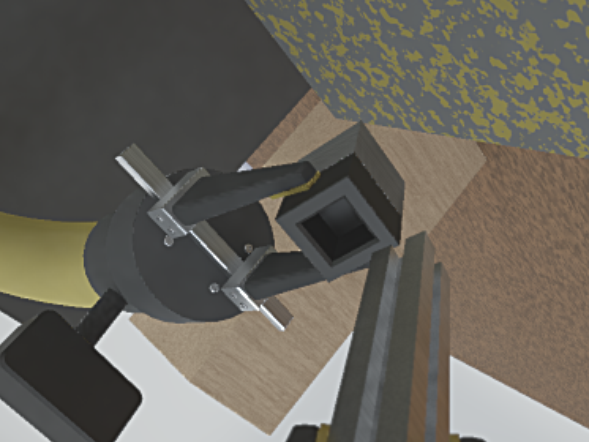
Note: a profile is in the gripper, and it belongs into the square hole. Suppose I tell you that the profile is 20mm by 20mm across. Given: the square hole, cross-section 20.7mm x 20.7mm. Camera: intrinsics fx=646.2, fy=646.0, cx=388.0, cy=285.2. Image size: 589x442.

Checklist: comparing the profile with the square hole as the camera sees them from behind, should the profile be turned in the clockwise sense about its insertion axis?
No
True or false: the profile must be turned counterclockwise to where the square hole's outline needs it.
True
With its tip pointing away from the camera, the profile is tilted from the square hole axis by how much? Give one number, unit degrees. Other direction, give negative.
6
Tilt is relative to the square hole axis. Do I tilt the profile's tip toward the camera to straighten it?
Yes.
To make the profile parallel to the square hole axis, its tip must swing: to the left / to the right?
Left
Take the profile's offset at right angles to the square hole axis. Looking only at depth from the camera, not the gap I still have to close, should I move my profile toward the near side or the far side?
Toward the far side.
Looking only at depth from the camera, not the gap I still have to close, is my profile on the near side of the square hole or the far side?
It's on the near side.
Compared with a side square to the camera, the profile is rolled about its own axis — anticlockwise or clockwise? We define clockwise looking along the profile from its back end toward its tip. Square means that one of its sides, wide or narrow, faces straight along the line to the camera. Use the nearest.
Anticlockwise
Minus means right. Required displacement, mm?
28.1 mm
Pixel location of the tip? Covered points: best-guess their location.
(411, 265)
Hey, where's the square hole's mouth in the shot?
(337, 232)
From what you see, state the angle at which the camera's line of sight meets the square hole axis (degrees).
32
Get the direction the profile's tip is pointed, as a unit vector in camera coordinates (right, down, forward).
[0.09, -0.48, 0.87]
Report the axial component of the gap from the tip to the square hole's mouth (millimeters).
28.2
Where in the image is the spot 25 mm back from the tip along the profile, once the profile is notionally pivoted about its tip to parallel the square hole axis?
(409, 310)
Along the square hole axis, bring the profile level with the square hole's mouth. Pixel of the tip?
(413, 224)
